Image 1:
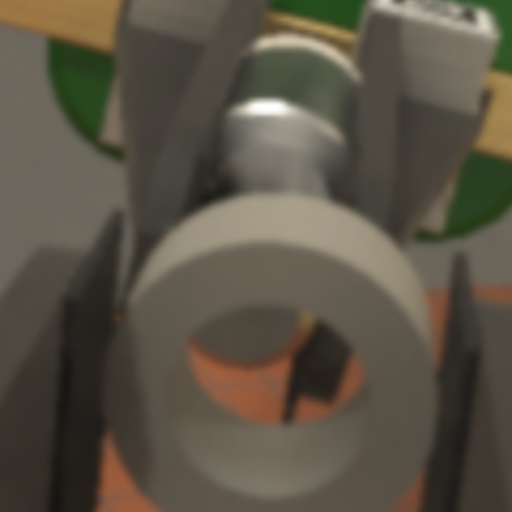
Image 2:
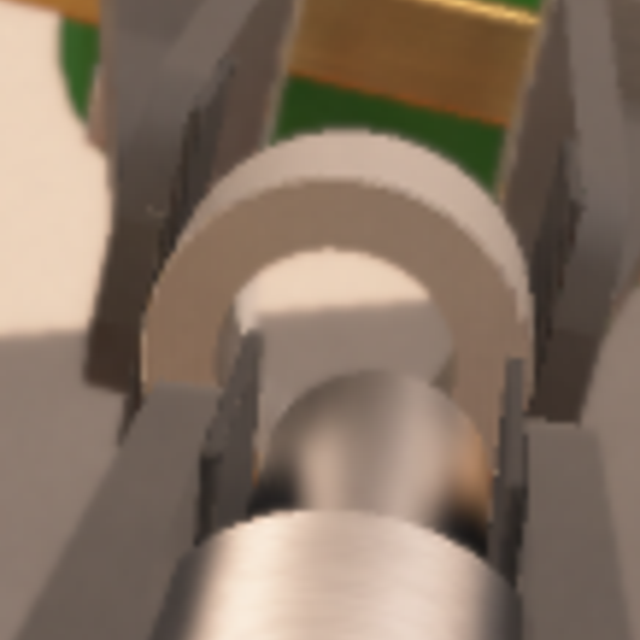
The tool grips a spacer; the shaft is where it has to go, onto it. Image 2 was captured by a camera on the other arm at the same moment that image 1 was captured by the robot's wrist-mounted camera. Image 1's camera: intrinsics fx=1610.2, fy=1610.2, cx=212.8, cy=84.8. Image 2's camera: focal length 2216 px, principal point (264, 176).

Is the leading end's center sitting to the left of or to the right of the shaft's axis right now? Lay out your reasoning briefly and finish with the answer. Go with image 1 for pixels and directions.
Leading end at (279, 338), shaft at (241, 306)
Gap along the axis ≈ 9.7 mm
Pushed straight on, it lands at (287, 293)
Its miss has a component of 41.6 px to the right
Scale that way ≈ 12.57 px/mm
Offset = 41.6 / 12.57 = 3.3 mm
=> Right
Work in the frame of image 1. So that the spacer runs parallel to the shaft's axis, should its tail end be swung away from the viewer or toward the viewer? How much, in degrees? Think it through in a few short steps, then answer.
If it were straight, the spacer would be seen about 22° from end-on
It's seen about 22° from end-on
Its tail end leans 22 - 22 = 0°
=> 0°
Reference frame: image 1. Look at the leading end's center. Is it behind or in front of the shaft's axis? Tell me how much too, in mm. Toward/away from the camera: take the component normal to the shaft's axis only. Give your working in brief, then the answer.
Image 1: leading end at (279, 338), shaft at (241, 306)
Image 2: leading end at (334, 367), shaft at (377, 469)
Let g be the gap along the axis, d the offset away from image 1's camera, and s the offset to the right in image 1
s ≈ 3.3 mm
In image 1 it looks 1.6 mm out along the axis: 0.36 g + 0.93 d - 0.03 s = 1.6
In image 2 it looks 5.3 mm out along the axis: 0.37 g - 0.93 d - 0.01 s = 5.3
Solving: g = 9.6 mm, d = -1.9 mm
=> In front, 1.9 mm
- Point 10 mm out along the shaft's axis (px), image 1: (230, 354)
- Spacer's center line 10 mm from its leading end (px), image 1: (269, 394)
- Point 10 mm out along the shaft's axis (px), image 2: (387, 406)
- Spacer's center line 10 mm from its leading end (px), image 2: (346, 314)
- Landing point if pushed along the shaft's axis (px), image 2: (320, 425)
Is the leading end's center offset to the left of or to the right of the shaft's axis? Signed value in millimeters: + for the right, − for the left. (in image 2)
-3.4
